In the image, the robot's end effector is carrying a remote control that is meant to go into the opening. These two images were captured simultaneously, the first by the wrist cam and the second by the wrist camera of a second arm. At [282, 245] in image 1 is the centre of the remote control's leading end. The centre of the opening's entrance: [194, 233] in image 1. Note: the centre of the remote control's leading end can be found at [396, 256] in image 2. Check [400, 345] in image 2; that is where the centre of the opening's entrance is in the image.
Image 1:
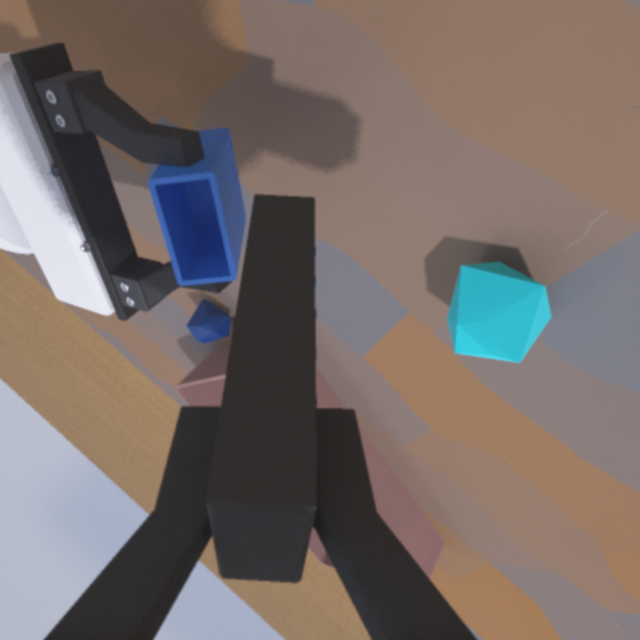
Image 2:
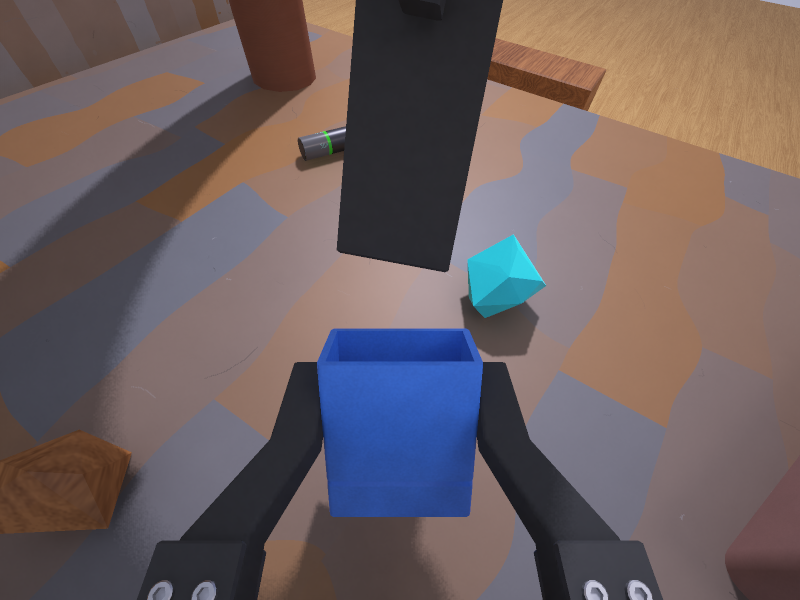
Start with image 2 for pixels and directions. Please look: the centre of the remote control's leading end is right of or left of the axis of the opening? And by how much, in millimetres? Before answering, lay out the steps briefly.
Tip at [396, 256], opening at [400, 345]
Gap along the axis ≈ 17.6 mm
Pushed straight in, it lands at [396, 305]
Its miss has a component of 3.6 px left
Scale that way ≈ 3.19 px/mm
Offset = 3.6 / 3.19 = 1.1 mm
Answer: left, 1.1 mm
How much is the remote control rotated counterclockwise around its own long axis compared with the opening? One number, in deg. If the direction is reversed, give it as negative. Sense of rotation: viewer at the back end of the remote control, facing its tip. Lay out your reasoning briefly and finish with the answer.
Across its tip, its midline runs from [347, 247] to [446, 265]
Matched to the opening, that would run from [345, 249] to [445, 263]
So it's rolled about 9° clockwise
Answer: -9
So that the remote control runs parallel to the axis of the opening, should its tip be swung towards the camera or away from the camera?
towards
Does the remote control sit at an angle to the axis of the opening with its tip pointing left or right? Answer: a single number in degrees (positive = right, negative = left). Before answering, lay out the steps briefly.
Tip at [396, 256]
50 mm back along its center line: [419, 88]
If it were straight, that would be at [395, 87]
The difference has a component of 24.3 px right
At about 3.47 px/mm, that's 24.3 / 3.47 = 7.0 mm
Its back end leans asin(7.0 / 50) = 8° that way, so its tip points left
Answer: -8
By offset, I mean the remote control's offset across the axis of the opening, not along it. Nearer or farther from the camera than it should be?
farther
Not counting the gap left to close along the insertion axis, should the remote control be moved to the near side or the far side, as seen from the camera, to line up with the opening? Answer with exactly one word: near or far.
near
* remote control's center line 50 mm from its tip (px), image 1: [273, 372]
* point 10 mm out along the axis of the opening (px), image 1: [190, 247]
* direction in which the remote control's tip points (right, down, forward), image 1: [0.05, -0.71, 0.70]
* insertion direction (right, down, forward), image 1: [0.02, -0.61, 0.80]
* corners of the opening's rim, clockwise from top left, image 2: [337, 331], [462, 331], [474, 361], [325, 361]
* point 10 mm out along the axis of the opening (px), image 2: [400, 310]
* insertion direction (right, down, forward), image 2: [0.00, 0.94, 0.34]
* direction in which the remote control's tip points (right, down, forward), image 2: [-0.14, 0.91, 0.38]
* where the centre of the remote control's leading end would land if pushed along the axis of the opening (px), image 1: [283, 220]
